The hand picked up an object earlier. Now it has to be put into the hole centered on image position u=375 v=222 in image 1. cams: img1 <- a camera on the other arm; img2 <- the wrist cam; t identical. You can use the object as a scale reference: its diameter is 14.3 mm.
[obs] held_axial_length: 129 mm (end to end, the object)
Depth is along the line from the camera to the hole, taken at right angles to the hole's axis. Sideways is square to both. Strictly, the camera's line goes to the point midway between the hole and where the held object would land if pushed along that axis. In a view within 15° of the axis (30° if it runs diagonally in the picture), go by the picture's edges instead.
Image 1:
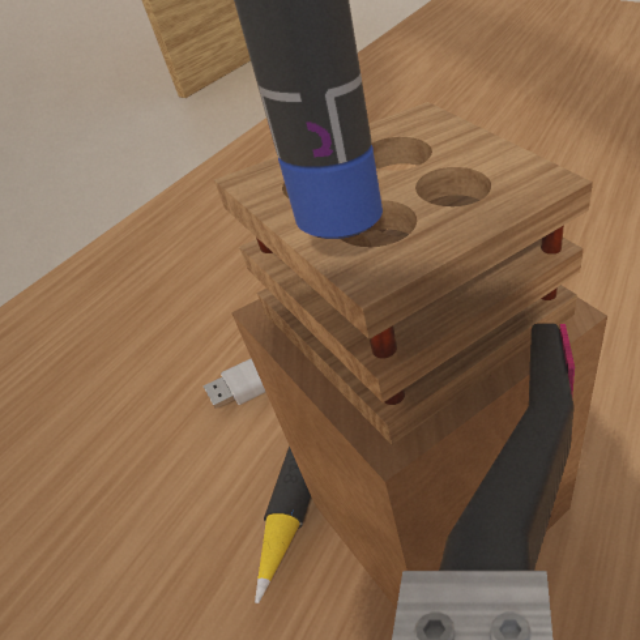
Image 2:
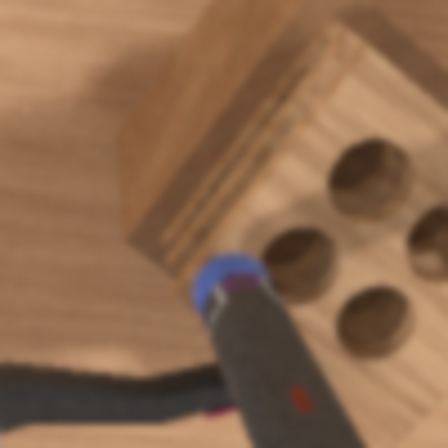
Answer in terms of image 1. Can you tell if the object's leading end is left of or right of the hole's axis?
Left
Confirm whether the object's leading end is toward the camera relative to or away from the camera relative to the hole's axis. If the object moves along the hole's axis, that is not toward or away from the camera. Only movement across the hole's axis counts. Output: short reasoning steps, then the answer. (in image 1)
Image 1: leading end at (340, 219), hole at (375, 222)
Image 2: leading end at (230, 288), hole at (299, 267)
Let g be the gap along the axis, d the offset away from image 1's camera, and s the offset to the right in image 1
s ≈ -6.0 mm
In image 1 it looks 1.3 mm out along the axis: 0.84 g + 0.55 d + 0.02 s = 1.3
In image 2 it looks -13.2 mm across the axis (right is positive): 1.0 d - 0.04 s = -13.2
Solving: g = 10.5 mm, d = -13.4 mm
So: Toward
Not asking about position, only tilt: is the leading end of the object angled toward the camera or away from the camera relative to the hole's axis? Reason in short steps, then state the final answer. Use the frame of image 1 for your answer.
Leading end at (340, 219)
30 mm back along its center line: (297, 22)
If it were straight, that would be at (298, 26)
The difference has a component of 3.9 px away from the camera
At about 2.35 px/mm, that's 3.9 / 2.35 = 1.7 mm
Its back end leans asin(1.7 / 30) = 3° that way, so its leading end points toward the camera
So: Toward
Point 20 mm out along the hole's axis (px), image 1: (359, 126)
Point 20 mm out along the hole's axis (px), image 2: (316, 303)
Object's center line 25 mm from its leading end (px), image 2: (252, 335)
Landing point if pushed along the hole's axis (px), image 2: (224, 269)
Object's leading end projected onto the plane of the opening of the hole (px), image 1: (351, 268)
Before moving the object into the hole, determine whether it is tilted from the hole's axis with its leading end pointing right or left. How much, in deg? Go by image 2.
3 degrees left
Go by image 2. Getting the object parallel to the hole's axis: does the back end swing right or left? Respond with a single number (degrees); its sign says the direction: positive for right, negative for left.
-3
